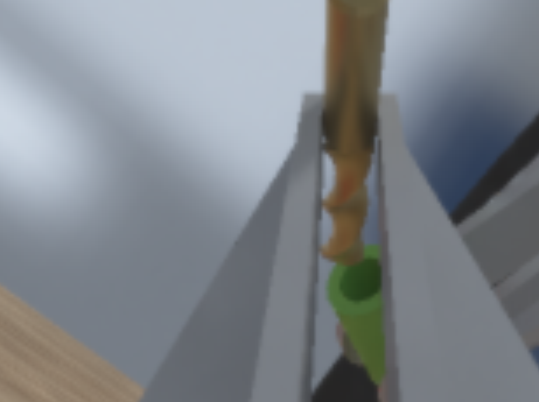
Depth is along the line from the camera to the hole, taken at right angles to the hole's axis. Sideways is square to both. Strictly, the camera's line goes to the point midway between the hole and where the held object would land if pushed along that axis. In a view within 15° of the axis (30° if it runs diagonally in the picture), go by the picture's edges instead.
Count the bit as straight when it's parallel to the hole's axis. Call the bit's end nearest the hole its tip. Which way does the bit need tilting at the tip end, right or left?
Right
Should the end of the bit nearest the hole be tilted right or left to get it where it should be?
right
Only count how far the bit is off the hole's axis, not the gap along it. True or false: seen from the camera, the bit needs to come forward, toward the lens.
False
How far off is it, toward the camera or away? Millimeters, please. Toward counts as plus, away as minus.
+3.5 mm
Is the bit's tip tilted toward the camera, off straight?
No.
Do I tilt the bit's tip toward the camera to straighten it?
Yes.
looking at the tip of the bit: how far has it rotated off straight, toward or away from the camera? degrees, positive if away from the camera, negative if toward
+27°
